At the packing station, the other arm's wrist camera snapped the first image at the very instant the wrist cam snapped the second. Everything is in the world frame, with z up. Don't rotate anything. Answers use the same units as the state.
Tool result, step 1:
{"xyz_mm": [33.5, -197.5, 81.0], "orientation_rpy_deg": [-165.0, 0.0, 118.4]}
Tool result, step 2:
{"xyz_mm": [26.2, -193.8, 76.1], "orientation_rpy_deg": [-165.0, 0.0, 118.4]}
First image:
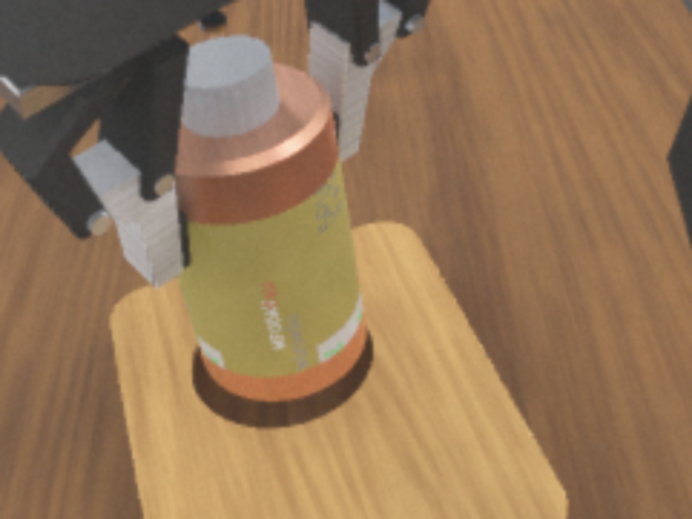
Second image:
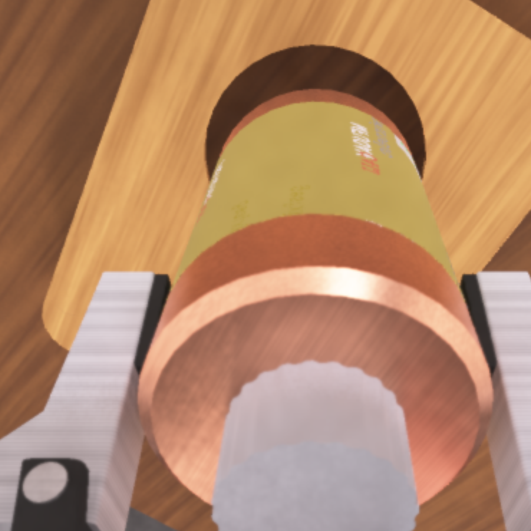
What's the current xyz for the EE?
[26.2, -193.8, 76.1]
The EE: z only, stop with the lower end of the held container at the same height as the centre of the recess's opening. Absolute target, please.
[26.2, -193.8, 69.0]
